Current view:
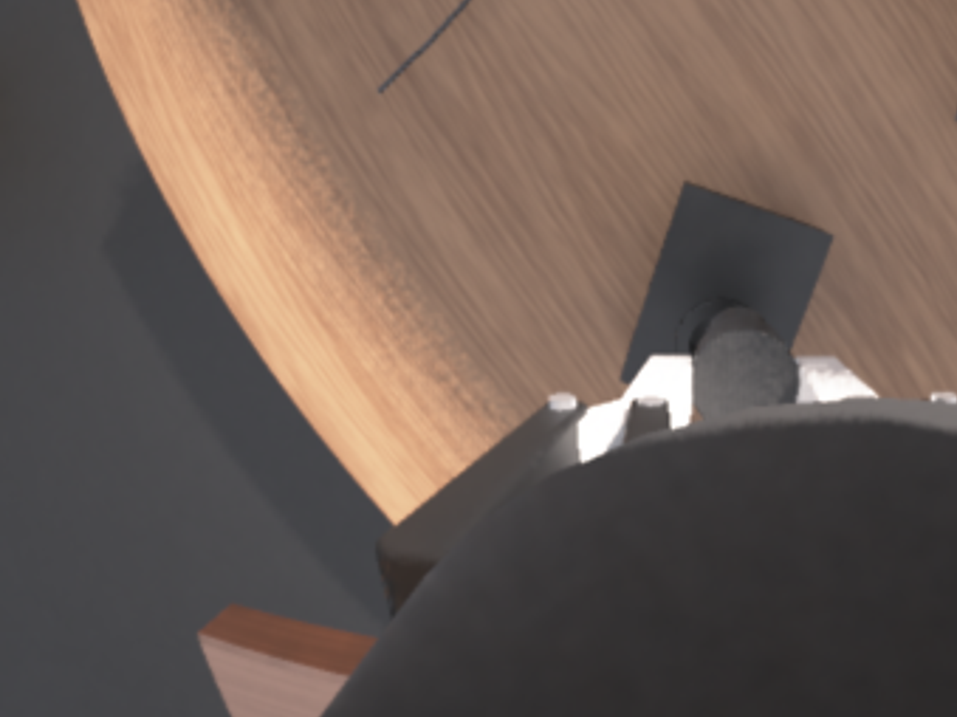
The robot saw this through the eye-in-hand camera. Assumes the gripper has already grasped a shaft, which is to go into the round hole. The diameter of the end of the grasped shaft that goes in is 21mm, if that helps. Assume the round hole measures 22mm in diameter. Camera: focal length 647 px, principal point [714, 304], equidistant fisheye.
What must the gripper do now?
Swing the shaft's tail end 8.1° away from the camera, pivoting on its leading end. Move the shaft 6 mm left and 4 mm away from the camera. Then push it straight in.
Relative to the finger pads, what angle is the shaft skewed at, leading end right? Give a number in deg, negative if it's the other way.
0.9
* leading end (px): [738, 338]
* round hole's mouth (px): [721, 345]
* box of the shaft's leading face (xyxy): [706, 306, 770, 370]
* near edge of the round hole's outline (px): [714, 315]
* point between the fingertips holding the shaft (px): [743, 378]
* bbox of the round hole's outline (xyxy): [689, 314, 753, 376]
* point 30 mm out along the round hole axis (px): [726, 374]
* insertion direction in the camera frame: [-0.04, -0.23, 0.97]
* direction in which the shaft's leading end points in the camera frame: [0.02, -0.10, 1.00]
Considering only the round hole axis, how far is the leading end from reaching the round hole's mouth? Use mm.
Unclear from this far: probably 0 to 15 mm. A closer look would help.
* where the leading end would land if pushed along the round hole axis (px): [736, 331]
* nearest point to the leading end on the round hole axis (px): [722, 354]
